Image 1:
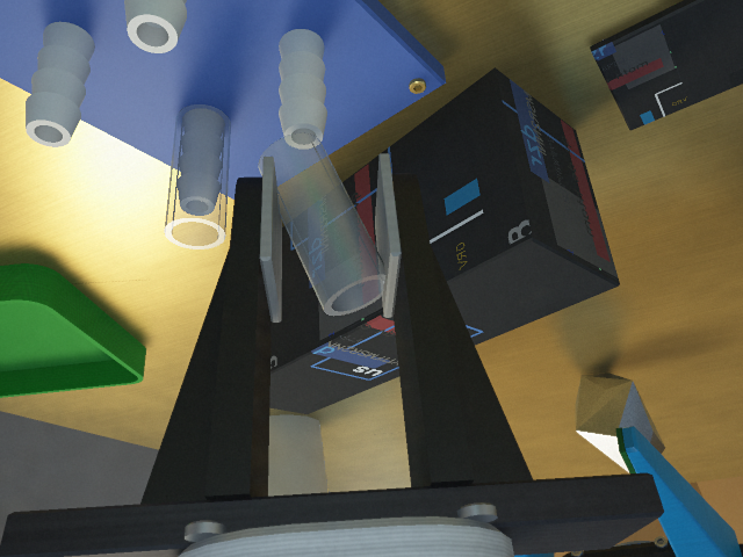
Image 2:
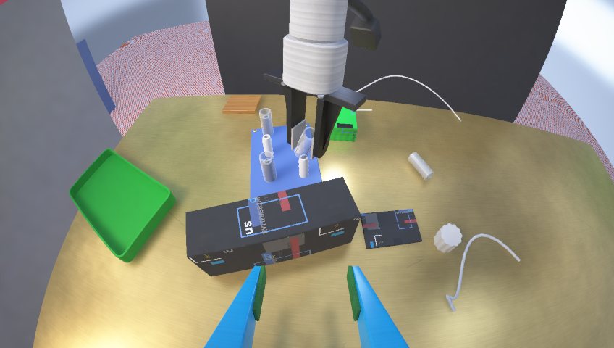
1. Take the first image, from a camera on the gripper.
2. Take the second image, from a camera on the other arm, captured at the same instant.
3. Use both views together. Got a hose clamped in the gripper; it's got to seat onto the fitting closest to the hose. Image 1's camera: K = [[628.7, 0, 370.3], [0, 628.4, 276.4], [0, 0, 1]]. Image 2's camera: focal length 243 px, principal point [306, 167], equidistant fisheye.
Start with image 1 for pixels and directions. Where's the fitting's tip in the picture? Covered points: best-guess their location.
[303, 136]

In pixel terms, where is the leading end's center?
[290, 156]

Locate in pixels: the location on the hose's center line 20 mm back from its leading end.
[326, 230]

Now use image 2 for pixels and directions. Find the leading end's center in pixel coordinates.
[301, 152]

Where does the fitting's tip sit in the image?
[303, 157]

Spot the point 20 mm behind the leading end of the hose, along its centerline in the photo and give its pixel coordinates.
[306, 142]

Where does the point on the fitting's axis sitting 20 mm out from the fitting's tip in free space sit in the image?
[303, 143]

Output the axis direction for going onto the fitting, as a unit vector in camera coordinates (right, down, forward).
[0.01, 0.64, 0.76]

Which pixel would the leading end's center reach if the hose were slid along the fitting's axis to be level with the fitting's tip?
[301, 156]

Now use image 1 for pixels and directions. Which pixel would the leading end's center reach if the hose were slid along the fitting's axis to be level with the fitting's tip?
[289, 136]

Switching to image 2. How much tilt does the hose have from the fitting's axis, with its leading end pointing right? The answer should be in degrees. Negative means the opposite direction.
-15

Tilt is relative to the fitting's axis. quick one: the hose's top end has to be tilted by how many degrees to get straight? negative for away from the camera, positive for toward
-14°

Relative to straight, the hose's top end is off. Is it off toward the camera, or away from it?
toward

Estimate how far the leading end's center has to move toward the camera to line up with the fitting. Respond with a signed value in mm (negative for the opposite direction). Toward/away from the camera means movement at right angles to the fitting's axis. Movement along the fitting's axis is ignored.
2
